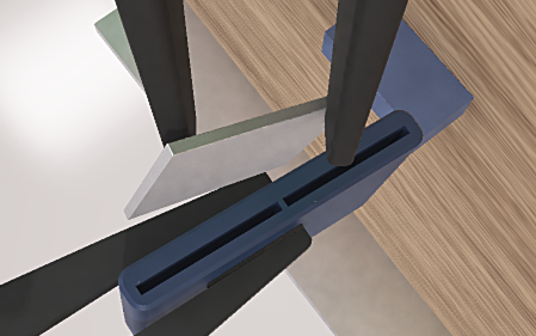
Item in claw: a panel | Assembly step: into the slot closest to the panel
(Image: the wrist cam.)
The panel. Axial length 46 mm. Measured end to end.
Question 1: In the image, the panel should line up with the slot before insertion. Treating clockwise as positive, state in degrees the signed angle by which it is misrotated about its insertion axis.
+7°

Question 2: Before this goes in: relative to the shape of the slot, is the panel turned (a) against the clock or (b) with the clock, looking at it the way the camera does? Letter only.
b

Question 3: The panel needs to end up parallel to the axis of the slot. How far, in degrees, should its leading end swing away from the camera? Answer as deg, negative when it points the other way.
4

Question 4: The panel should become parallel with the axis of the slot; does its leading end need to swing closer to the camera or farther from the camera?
farther
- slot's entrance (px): (211,246)

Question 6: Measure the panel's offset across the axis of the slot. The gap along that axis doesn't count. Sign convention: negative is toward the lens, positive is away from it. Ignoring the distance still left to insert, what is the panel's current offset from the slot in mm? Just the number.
11

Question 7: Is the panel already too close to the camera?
No

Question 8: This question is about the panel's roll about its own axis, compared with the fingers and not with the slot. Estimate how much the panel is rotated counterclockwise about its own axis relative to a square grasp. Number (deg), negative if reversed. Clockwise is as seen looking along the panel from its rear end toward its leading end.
27
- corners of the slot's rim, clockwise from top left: (135,286), (277,201), (283,209), (141,295)
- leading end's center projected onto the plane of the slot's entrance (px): (203,212)
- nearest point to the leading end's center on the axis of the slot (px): (219,223)
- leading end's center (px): (210,186)
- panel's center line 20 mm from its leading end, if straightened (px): (216,158)

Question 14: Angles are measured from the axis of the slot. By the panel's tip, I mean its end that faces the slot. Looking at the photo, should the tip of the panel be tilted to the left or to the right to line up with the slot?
To the right.
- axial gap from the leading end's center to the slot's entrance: 24 mm
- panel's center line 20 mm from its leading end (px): (233,160)
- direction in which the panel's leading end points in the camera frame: [-0.41, 0.21, 0.89]
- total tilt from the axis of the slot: 14°
